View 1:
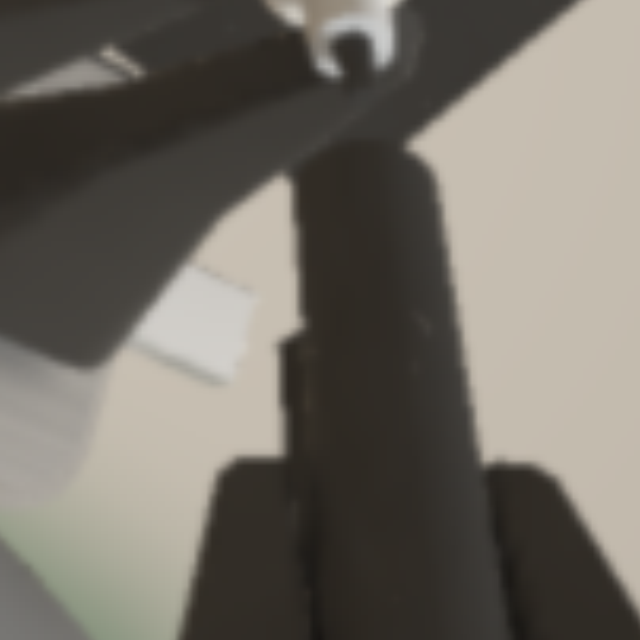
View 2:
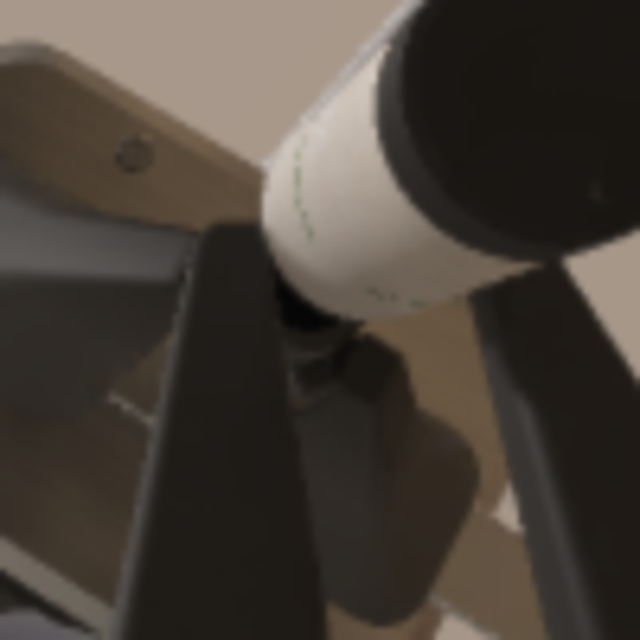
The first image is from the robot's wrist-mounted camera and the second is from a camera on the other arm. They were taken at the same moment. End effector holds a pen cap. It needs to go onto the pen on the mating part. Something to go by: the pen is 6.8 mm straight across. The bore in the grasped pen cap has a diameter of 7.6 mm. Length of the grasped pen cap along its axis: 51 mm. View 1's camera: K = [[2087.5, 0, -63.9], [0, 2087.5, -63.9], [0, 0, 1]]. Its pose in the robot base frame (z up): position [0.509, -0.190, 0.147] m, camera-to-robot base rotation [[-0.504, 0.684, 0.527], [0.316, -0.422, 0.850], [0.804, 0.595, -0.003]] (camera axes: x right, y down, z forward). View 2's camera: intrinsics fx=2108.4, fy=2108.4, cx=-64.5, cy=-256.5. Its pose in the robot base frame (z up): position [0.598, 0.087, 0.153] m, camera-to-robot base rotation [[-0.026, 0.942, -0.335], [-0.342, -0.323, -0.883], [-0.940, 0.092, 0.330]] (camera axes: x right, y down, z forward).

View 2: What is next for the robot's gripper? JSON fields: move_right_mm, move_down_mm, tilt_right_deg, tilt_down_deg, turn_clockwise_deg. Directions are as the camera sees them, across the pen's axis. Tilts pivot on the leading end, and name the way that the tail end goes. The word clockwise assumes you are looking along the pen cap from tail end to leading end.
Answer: {"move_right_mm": -0.5, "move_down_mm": -1.3, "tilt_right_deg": -4, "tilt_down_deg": 0, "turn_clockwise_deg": 0}
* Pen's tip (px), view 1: (363, 98)
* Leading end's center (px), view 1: (364, 192)
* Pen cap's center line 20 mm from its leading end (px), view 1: (389, 408)
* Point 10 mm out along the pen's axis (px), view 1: (384, 194)
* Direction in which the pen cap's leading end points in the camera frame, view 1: [0.09, -0.57, 0.82]
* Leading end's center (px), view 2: (306, 276)
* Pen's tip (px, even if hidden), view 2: (320, 243)
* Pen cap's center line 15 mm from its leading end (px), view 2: (289, 296)
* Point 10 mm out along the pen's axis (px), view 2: (296, 259)
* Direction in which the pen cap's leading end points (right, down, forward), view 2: [-0.08, -0.34, -0.94]
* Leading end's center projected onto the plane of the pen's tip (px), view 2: (328, 263)
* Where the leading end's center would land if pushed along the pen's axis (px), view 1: (347, 107)
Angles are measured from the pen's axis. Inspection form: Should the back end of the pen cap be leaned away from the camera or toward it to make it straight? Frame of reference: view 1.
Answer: The back end should be leaned 3° away from the camera.
